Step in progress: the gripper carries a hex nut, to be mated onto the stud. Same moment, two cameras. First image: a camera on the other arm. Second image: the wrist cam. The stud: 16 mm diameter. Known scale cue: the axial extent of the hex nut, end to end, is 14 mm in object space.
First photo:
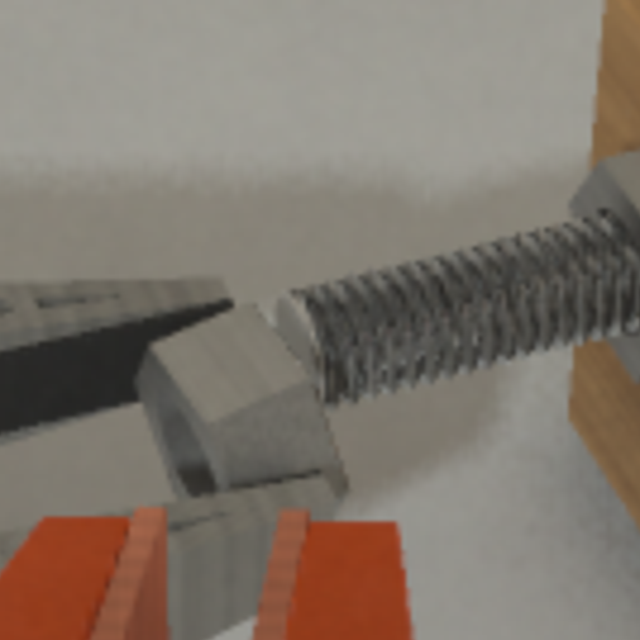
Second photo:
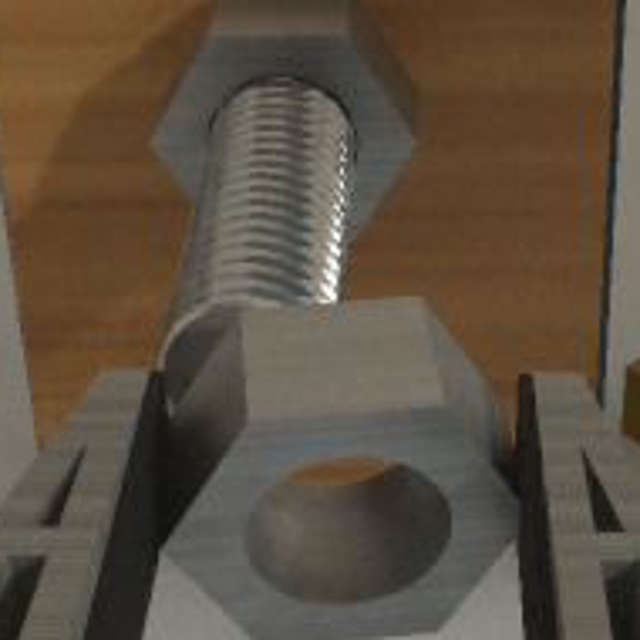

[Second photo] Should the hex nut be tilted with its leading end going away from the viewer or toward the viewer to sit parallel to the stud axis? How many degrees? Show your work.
Leading end at (333, 416)
10 mm back along its center line: (344, 500)
If it were straight, that would be at (327, 492)
The difference has a component of 7.9 px away from the viewer
At about 9.7 px/mm, that's 7.9 / 9.7 = 0.8 mm
Its tail end leans asin(0.8 / 10) = 5° that way, so its leading end points toward the viewer
Answer: away, 5 degrees
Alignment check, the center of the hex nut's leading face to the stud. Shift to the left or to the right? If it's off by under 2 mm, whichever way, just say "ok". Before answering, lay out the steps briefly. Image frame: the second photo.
Leading end at (333, 416), stud at (245, 376)
Gap along the axis ≈ 3.4 mm
Pushed straight on, it lands at (335, 393)
Its miss has a component of 90.6 px to the right
Scale that way ≈ 11.45 px/mm
Offset = 90.6 / 11.45 = 7.9 mm
Answer: left
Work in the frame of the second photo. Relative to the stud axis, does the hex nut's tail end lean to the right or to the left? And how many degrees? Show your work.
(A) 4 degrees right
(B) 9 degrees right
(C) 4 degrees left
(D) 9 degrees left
Leading end at (333, 416)
10 mm back along its center line: (344, 500)
If it were straight, that would be at (327, 492)
The difference has a component of 18.4 px to the right
At about 12.35 px/mm, that's 18.4 / 12.35 = 1.5 mm
Its tail end leans asin(1.5 / 10) = 9° that way, so its leading end points to the left
Answer: B
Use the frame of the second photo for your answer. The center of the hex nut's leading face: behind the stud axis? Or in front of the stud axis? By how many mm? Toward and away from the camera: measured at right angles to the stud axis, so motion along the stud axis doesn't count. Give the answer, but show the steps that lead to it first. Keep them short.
The second photo: leading end at (333, 416), stud at (245, 376)
The first photo: leading end at (291, 412), stud at (295, 353)
Let g be the gap along the axis, d the offset away from the second photo's camera, and s the offset to the right in the second photo
s ≈ 7.9 mm
In the second photo it looks 2.3 mm out along the axis: 0.59 g + 0.81 d - 0.04 s = 2.3
In the first photo it looks 2.2 mm out along the axis: 0.97 g + 0.2 d - 0.16 s = 2.2
Solving: g = 3.4 mm, d = 0.7 mm
Answer: behind, 0.7 mm
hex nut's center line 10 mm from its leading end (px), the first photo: (216, 446)
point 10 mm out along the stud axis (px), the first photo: (217, 373)
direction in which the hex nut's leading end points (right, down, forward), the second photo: [-0.13, -0.56, 0.82]
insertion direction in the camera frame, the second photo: [0.01, -0.48, 0.88]
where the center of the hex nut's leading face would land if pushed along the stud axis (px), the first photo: (317, 405)
